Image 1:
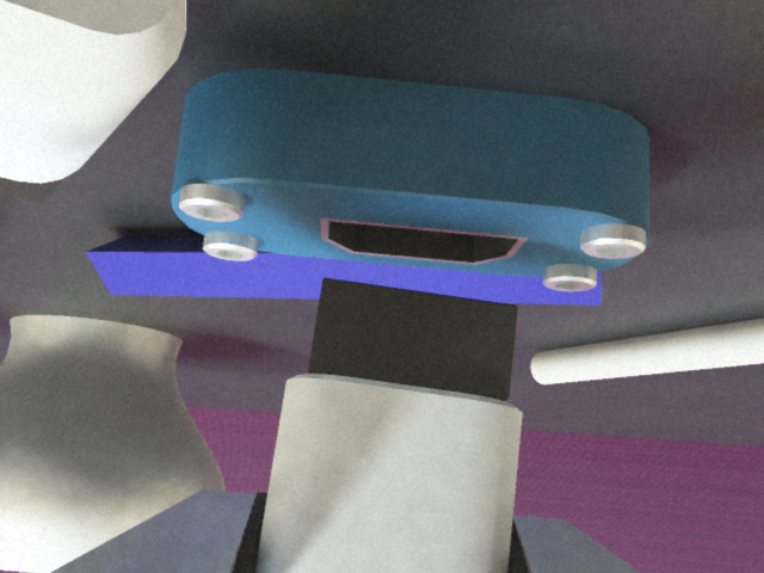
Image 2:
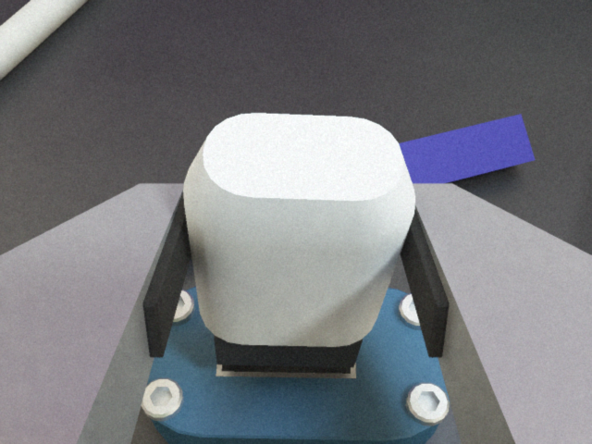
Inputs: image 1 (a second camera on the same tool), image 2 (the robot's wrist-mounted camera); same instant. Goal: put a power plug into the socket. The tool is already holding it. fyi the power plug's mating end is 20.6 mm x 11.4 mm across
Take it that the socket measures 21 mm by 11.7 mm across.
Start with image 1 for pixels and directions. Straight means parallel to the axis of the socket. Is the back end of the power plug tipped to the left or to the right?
left
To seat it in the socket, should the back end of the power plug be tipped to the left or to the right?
right
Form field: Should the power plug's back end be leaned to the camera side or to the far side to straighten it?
The back end should be leaned 2° to the far side.
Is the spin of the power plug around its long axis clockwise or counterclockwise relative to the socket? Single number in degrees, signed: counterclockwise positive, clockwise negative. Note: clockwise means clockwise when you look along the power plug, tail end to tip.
+1
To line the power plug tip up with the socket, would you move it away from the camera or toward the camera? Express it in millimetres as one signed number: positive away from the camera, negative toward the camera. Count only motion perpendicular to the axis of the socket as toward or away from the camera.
+2.4
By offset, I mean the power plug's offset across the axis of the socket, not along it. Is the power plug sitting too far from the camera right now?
No
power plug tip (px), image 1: (416, 303)
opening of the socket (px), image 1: (418, 244)
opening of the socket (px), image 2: (287, 339)
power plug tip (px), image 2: (285, 332)
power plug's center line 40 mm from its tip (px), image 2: (302, 170)
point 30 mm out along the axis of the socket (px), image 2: (284, 237)
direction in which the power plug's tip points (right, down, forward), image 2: [-0.06, 0.57, 0.82]
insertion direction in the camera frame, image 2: [0.00, 0.59, 0.81]
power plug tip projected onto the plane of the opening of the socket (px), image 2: (286, 352)
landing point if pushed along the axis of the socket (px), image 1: (421, 238)
